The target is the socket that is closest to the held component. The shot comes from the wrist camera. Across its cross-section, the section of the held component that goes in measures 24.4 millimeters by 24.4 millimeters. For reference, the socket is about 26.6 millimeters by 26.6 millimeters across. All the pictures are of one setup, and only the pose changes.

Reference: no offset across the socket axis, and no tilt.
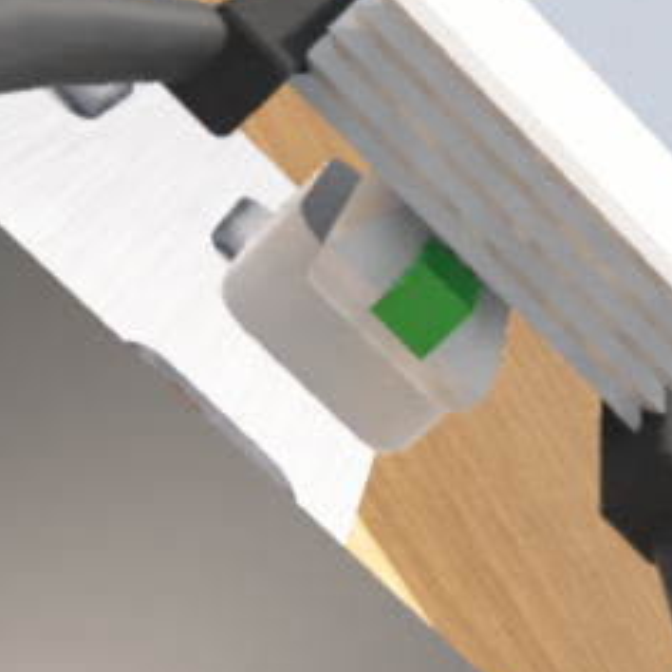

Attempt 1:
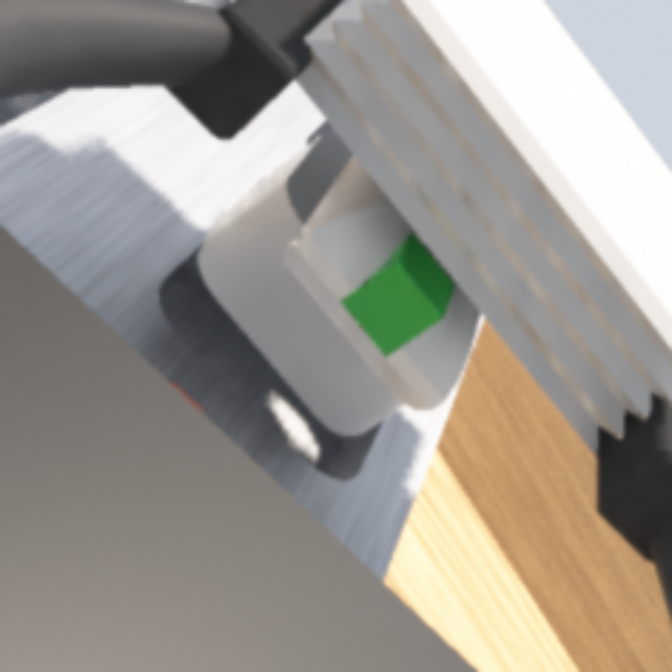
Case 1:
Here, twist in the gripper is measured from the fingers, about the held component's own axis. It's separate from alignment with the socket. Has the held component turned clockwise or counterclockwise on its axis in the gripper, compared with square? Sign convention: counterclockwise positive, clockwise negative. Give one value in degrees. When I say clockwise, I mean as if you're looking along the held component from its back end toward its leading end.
0
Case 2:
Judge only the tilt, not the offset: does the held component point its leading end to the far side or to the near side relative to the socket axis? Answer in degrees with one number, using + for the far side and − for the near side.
-1
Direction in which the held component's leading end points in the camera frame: [-0.81, 0.56, 0.20]
